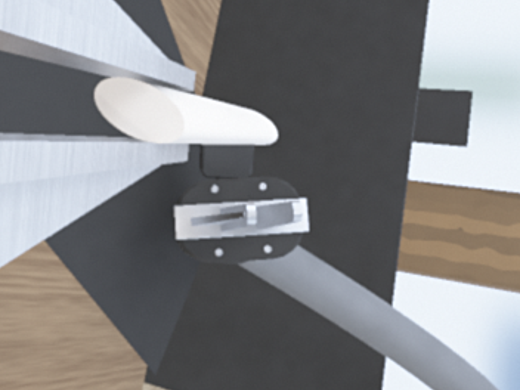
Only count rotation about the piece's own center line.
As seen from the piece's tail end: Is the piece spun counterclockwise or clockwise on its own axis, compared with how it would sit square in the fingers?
clockwise
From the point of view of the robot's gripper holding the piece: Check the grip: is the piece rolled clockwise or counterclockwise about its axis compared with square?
clockwise
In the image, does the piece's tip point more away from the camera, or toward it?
away
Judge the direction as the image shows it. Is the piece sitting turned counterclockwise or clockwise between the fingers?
clockwise
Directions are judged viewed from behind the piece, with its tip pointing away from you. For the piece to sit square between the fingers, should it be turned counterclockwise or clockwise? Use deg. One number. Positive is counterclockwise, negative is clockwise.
19.6
